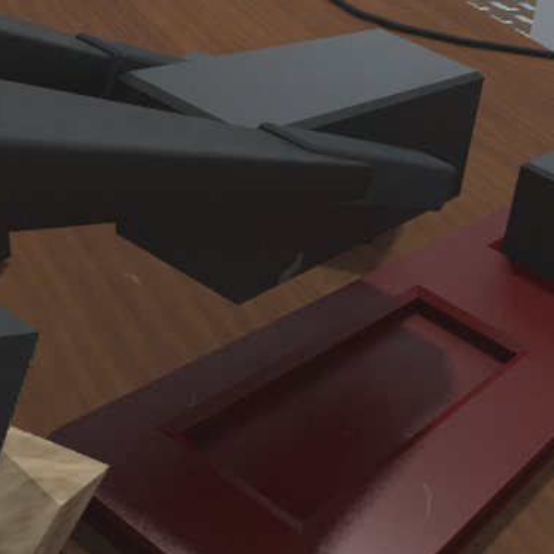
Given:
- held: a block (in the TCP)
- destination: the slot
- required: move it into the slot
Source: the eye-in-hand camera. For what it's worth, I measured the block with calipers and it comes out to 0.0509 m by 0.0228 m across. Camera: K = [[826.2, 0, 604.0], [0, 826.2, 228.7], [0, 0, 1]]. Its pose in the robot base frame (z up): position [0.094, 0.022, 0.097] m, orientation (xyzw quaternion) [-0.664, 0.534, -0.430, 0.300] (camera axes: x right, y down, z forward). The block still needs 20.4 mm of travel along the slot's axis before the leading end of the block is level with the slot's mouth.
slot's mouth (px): (371, 383)
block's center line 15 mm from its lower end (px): (320, 133)
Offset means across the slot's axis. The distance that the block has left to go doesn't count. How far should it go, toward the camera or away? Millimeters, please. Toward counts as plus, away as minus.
+15.6 mm
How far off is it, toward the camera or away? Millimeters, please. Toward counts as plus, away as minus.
-15.6 mm
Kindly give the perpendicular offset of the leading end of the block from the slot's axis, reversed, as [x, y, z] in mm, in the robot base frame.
[-11.7, -16.3, 0.0]
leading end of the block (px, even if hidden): (310, 217)
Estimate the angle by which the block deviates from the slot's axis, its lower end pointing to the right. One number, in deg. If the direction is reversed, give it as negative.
-1
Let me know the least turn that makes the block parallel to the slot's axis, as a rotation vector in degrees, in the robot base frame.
[-1, 0, 0]
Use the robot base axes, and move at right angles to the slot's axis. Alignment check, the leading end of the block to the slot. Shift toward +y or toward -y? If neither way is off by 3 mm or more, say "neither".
-y
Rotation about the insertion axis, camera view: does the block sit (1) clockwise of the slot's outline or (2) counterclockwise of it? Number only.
2
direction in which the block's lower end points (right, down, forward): [-0.26, 0.85, 0.45]
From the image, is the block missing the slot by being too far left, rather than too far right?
Yes
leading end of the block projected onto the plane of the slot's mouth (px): (300, 318)
